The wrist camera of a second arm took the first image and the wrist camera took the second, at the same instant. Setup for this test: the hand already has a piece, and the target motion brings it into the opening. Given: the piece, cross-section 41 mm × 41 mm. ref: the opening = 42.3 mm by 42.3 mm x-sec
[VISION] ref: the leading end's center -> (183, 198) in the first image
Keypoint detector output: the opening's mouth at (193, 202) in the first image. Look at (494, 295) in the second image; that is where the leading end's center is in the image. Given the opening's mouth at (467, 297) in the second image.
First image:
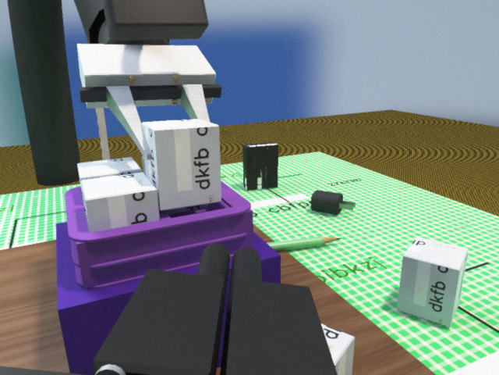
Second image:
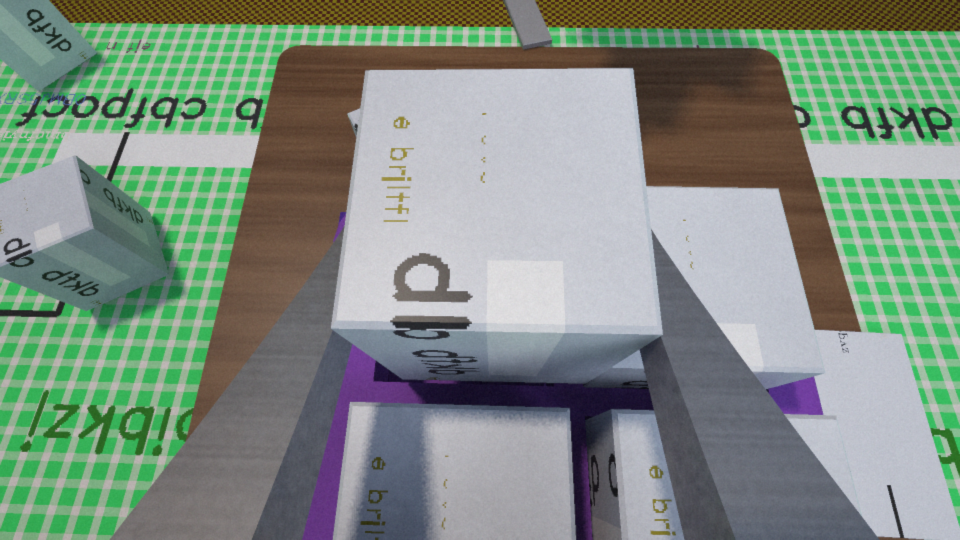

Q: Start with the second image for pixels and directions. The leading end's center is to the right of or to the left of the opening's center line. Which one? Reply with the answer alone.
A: Right
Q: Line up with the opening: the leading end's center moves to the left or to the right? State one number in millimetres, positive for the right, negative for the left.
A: -6.7
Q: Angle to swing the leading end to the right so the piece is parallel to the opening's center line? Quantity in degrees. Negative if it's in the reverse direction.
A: -2
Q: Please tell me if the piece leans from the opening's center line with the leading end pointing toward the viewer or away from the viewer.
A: Away
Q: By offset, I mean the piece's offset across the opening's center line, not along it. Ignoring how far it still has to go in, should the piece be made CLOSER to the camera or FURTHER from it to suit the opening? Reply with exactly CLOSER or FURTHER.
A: FURTHER
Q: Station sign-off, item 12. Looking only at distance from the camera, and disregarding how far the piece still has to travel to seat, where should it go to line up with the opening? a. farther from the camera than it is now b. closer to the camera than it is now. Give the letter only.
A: a
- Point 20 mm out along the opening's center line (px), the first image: (191, 174)
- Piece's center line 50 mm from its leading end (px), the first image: (178, 125)
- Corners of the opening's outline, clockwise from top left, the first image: (156, 197), (211, 189), (232, 207), (171, 218)
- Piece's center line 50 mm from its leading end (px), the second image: (495, 188)
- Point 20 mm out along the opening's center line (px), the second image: (464, 266)
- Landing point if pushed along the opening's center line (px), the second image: (494, 300)
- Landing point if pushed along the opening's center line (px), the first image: (183, 203)
